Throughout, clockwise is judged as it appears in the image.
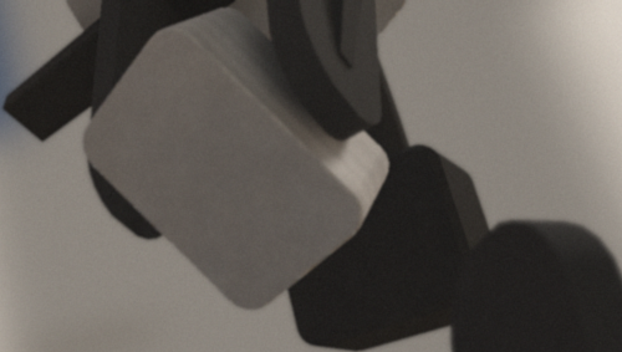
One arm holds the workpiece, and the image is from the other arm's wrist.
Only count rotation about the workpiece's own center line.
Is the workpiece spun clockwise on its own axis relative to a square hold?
no
